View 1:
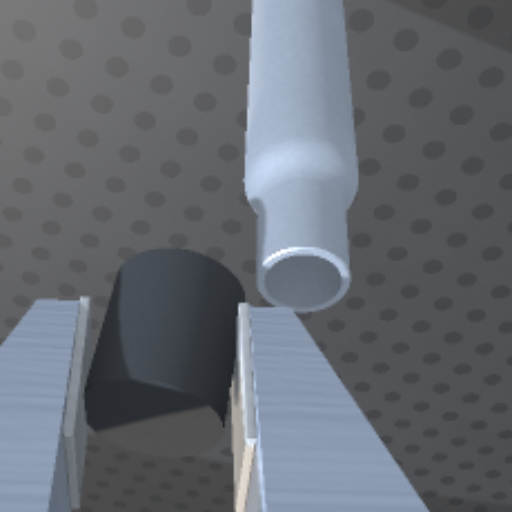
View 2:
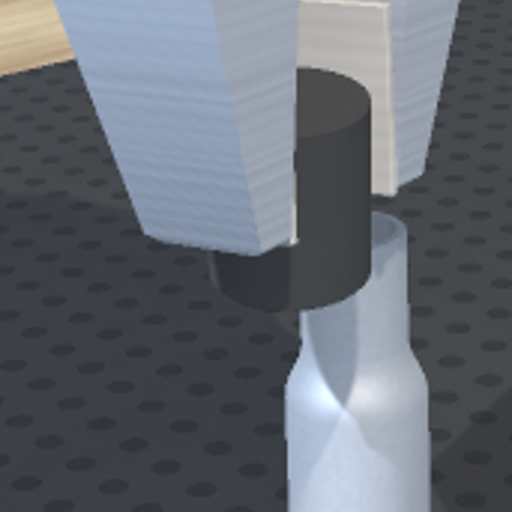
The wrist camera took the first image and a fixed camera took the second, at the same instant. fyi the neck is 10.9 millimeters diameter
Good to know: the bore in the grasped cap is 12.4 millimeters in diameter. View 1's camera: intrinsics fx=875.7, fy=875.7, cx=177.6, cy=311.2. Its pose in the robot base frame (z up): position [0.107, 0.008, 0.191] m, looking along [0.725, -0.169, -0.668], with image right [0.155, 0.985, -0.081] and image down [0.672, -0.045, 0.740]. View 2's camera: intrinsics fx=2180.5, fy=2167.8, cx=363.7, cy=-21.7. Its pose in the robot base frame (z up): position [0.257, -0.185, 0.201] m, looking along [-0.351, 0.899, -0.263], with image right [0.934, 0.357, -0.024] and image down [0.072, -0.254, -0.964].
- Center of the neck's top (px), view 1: (302, 282)
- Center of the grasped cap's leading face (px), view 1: (180, 290)
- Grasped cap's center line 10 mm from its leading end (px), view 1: (164, 359)
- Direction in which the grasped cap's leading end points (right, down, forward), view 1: [0.18, -0.78, 0.60]
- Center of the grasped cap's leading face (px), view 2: (290, 271)
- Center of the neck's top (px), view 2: (352, 228)
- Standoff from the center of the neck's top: 1.1 mm
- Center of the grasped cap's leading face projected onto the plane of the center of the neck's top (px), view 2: (291, 281)
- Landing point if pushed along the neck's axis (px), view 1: (181, 284)

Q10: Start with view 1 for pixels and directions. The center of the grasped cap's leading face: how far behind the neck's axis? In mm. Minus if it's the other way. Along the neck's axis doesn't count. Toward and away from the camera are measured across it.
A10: 1.2

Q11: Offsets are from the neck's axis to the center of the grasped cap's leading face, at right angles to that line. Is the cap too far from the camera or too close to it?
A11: Too far from the camera, by 1.2 mm.

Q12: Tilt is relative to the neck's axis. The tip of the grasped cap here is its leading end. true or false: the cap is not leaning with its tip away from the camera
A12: true

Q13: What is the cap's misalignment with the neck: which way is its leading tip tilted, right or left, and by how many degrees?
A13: Right, 6 degrees

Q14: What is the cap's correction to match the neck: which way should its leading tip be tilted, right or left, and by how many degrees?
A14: Left, 6 degrees

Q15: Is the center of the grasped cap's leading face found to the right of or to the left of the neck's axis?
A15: Left
